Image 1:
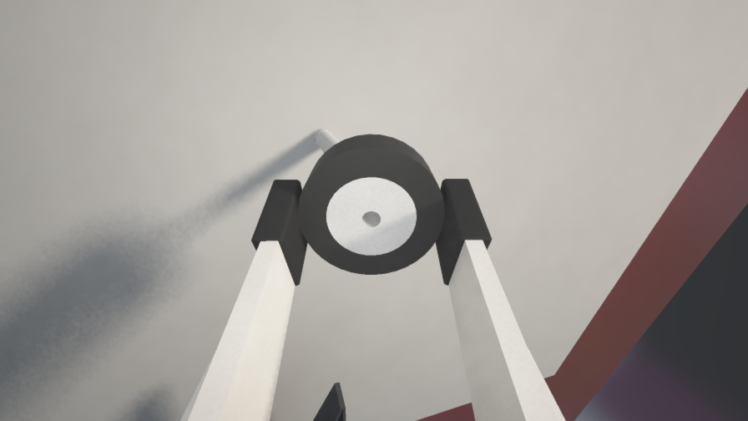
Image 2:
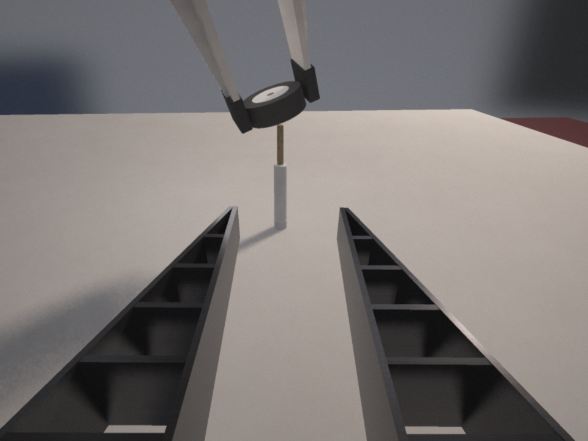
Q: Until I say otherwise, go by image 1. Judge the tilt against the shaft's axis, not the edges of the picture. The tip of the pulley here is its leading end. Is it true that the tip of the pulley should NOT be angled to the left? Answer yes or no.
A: no
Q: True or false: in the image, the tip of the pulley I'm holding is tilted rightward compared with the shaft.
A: True
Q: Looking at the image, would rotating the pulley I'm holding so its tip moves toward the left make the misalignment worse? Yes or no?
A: No
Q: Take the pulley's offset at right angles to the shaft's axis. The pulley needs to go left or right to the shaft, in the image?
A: Right
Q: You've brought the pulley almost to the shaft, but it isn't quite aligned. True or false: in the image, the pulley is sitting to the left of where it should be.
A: True
